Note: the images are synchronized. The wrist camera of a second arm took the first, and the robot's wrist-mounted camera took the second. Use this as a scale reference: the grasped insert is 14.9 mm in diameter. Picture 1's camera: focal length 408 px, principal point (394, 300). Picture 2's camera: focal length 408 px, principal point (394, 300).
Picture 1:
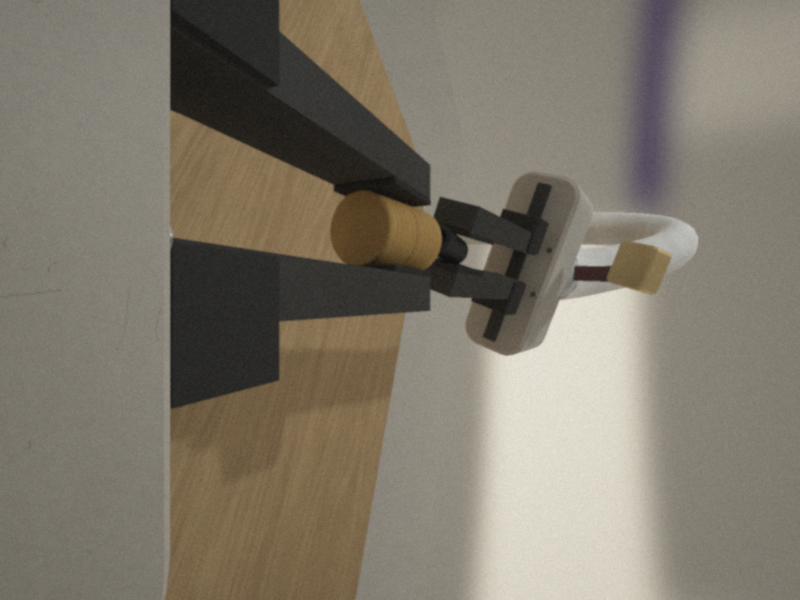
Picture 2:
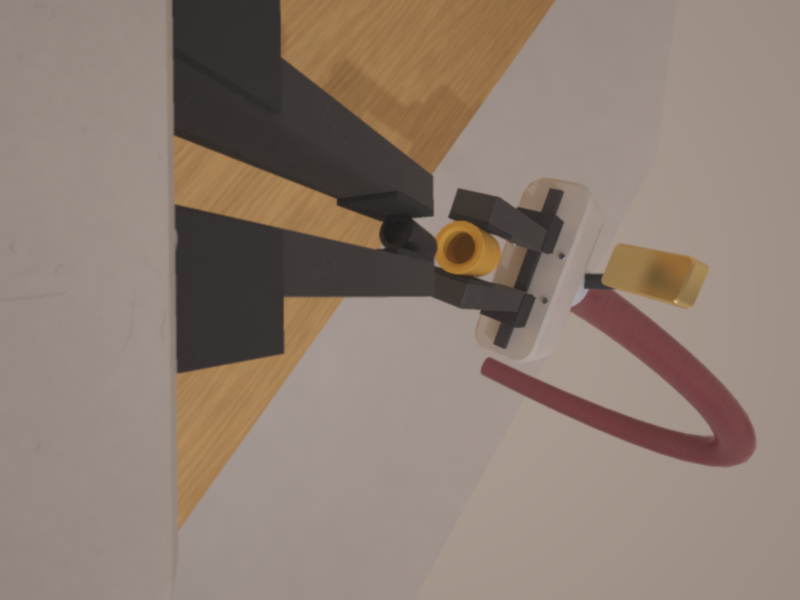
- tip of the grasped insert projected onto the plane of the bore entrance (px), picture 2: (445, 255)
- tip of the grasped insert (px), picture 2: (421, 248)
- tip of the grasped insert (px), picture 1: (436, 238)
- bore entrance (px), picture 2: (457, 247)
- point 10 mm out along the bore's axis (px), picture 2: (451, 244)
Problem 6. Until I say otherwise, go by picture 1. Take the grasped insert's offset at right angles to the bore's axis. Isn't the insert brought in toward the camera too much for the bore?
No
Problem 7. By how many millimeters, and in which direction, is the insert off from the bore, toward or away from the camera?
6 mm away from the camera
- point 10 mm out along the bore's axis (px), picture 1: (425, 244)
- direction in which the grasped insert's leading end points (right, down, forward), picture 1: [-0.49, -0.15, -0.86]
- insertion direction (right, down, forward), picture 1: [-0.54, 0.00, -0.84]
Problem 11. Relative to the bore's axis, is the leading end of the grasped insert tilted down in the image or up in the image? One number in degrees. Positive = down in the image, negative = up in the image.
-9
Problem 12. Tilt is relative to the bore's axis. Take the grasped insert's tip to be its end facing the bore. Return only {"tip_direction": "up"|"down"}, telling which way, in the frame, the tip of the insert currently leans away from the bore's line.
{"tip_direction": "up"}
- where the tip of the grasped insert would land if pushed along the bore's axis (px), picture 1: (403, 229)
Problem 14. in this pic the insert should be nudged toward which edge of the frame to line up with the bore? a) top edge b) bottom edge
b
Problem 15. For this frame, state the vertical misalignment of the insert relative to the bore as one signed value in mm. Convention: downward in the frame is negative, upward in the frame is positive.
+4 mm
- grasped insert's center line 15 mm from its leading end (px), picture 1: (448, 246)
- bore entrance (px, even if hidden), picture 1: (413, 241)
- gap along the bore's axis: 30 mm
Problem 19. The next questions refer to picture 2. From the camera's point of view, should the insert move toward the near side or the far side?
Toward the near side.
